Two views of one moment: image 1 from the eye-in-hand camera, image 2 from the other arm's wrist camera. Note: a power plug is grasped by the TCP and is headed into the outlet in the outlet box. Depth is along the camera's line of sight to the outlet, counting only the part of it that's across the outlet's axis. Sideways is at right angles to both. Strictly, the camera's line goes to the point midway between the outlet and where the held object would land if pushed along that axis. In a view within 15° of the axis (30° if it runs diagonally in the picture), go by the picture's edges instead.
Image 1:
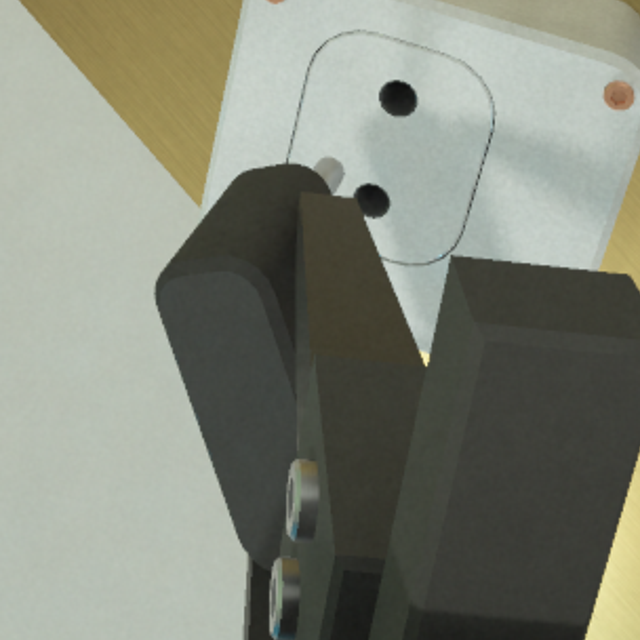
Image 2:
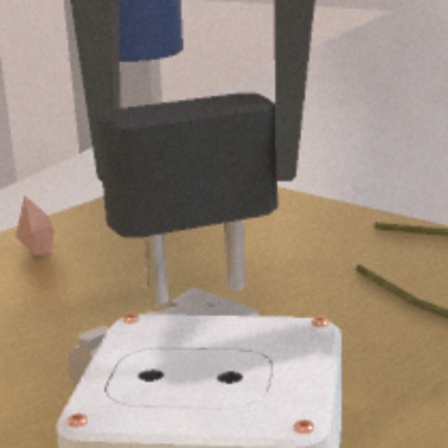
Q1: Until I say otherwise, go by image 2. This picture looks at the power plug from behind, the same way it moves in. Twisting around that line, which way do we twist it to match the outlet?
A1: Clockwise.

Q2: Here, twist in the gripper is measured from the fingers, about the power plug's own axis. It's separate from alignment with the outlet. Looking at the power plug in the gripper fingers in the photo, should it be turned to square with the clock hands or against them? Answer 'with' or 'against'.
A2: with

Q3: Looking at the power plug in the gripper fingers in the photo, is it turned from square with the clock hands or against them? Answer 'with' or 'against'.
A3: against

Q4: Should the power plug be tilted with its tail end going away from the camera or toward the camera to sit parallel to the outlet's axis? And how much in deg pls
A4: 0.0°
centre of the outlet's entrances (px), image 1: x=384, y=150
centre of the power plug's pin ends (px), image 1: x=350, y=229
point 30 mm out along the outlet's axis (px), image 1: x=338, y=242
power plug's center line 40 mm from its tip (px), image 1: x=261, y=407
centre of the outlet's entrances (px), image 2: x=190, y=376
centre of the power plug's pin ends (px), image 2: x=198, y=294
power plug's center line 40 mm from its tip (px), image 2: x=188, y=121
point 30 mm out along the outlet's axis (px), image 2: x=182, y=258
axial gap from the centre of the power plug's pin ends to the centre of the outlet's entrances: 21.0 mm
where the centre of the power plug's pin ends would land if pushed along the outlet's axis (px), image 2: x=203, y=376
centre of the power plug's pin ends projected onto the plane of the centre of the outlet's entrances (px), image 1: x=381, y=167

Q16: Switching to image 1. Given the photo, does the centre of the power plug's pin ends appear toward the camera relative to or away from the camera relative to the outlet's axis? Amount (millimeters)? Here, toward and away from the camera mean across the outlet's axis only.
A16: away, 2.9 mm

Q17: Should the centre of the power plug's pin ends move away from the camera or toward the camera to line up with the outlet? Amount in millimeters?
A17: toward, 2.9 mm
